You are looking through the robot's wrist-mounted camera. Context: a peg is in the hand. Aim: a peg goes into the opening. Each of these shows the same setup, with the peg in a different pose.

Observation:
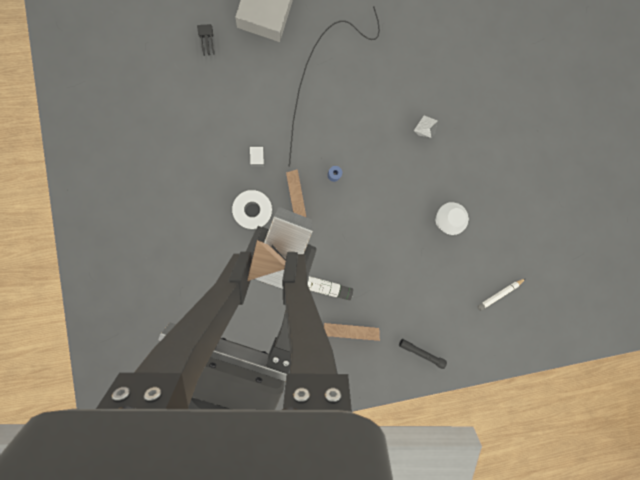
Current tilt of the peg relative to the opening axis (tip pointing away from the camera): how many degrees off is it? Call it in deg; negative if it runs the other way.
16.6
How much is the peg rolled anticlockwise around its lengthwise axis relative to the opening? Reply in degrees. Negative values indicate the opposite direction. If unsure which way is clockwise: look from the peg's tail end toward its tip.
7.8
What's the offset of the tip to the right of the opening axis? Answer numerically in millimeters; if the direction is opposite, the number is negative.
-1.8
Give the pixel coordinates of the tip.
[272, 260]

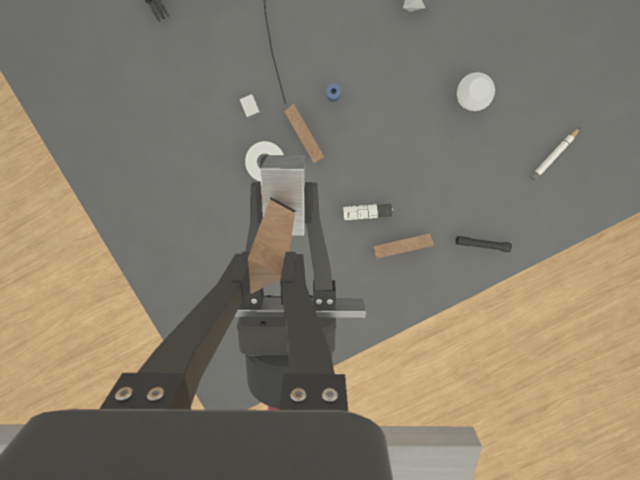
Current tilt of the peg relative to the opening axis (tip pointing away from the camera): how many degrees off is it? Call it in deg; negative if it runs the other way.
0.0
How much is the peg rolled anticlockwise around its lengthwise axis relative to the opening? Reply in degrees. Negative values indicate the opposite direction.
0.0
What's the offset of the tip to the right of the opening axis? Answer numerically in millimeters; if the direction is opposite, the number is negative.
0.0
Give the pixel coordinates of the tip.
[278, 213]

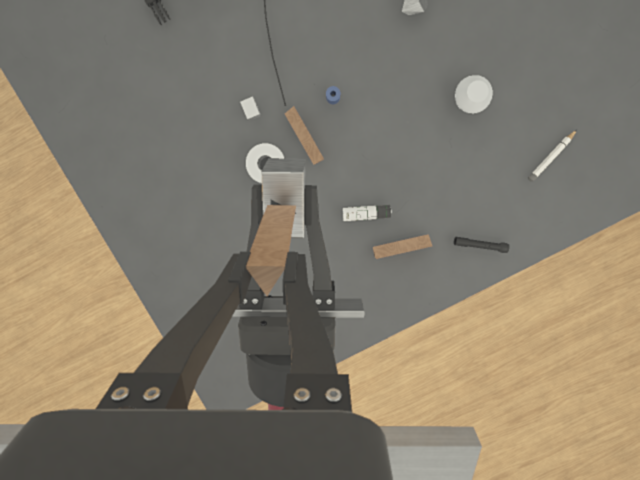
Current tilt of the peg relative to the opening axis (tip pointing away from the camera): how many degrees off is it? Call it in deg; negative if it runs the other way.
0.0
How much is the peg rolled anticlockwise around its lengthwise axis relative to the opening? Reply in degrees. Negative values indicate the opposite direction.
29.5
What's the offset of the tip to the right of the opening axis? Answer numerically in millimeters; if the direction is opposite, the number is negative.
1.5
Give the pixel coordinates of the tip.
[281, 213]

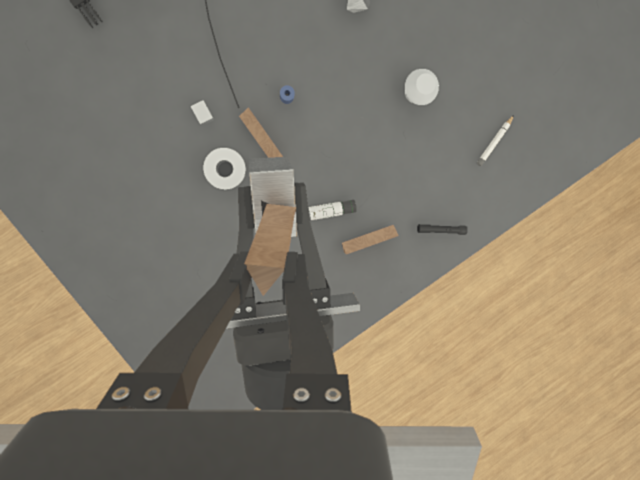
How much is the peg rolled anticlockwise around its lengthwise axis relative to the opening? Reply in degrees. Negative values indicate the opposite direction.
21.5
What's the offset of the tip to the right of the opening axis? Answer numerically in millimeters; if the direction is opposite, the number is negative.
6.2
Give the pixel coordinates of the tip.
[280, 213]

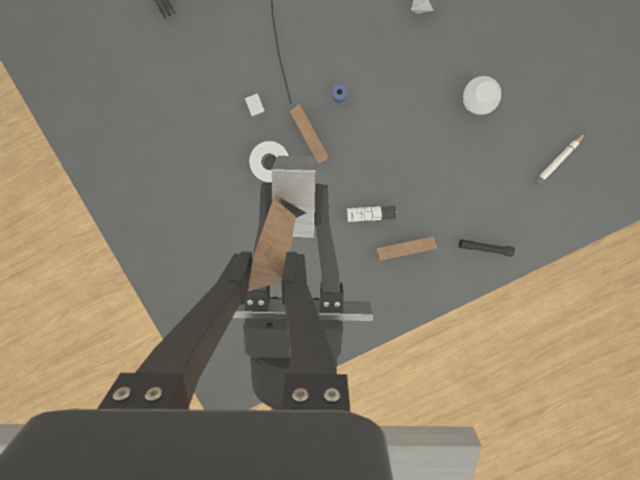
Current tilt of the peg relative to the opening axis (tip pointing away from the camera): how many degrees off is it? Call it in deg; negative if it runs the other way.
0.0
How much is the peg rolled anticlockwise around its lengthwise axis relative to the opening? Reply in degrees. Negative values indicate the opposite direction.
-10.6
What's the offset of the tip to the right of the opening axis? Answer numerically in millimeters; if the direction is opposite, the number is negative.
-6.1
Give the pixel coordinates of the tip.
[279, 213]

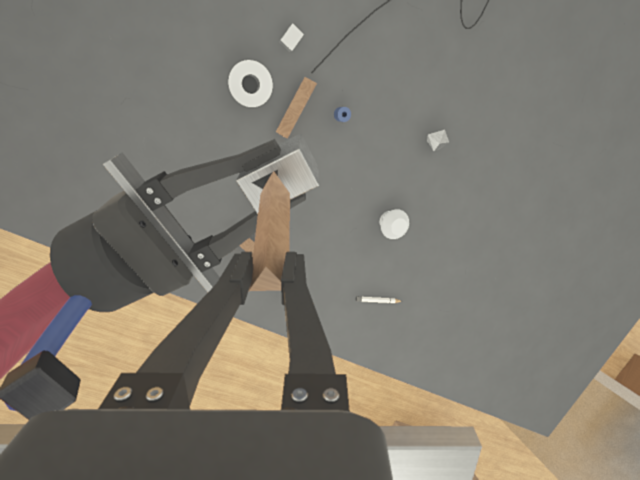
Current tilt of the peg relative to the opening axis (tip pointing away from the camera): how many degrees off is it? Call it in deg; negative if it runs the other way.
-10.7
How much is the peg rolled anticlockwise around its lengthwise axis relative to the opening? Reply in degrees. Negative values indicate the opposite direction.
33.2
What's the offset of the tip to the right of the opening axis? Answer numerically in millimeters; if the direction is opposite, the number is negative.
3.8
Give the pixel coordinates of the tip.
[274, 186]

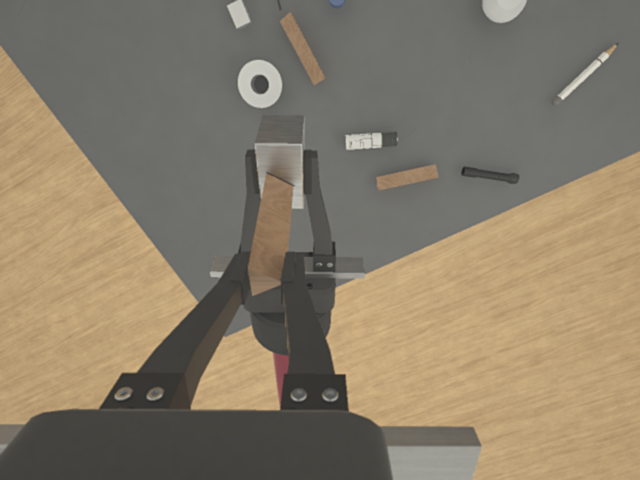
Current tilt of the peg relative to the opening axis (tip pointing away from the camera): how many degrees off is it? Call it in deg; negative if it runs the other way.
0.2
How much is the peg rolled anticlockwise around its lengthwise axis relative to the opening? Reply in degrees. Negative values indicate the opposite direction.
0.0
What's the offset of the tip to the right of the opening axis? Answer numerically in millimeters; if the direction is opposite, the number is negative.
-0.3
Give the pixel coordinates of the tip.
[276, 186]

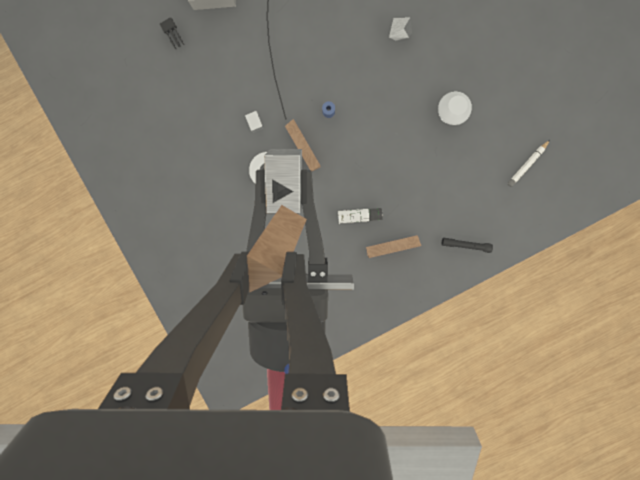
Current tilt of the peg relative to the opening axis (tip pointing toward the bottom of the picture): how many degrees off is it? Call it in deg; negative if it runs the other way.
-1.4
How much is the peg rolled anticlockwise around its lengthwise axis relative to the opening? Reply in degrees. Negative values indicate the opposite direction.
0.0
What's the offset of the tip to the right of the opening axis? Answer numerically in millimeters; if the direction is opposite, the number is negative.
12.2
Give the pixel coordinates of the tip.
[290, 218]
